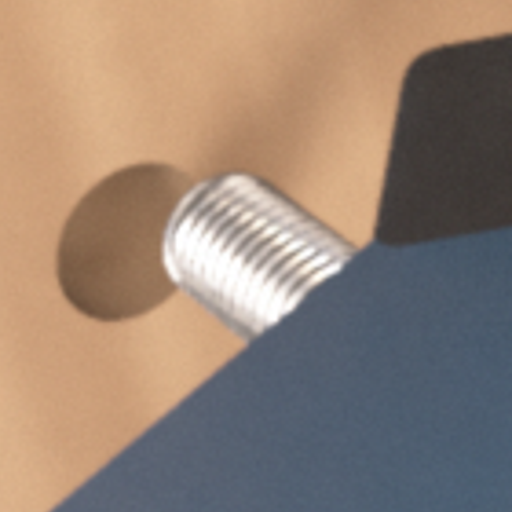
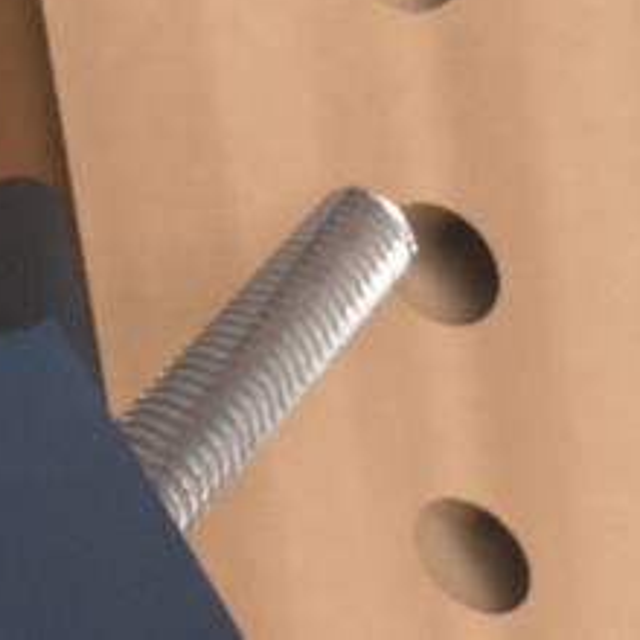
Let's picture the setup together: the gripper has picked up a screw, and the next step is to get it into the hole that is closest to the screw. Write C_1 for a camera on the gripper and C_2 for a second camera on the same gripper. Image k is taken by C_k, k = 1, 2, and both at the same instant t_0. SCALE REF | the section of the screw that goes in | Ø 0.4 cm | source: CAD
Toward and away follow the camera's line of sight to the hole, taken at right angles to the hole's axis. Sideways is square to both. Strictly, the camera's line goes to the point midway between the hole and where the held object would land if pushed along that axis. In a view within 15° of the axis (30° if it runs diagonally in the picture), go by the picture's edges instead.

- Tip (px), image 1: [222, 231]
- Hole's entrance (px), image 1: [133, 241]
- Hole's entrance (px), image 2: [437, 264]
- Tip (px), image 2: [367, 231]
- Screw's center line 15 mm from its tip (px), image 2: [155, 471]
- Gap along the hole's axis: 0.03 cm
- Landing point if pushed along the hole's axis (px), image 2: [371, 227]
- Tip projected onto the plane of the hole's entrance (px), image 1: [216, 227]
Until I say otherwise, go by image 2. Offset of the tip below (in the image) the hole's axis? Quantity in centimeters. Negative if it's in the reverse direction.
-0.25
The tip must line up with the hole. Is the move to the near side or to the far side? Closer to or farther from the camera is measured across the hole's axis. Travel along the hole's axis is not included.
Near side
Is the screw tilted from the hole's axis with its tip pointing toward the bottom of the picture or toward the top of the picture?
Up
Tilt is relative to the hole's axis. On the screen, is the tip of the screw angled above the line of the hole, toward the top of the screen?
Yes
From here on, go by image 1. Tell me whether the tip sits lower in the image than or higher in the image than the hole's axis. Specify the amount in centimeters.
Higher, 0.18 cm
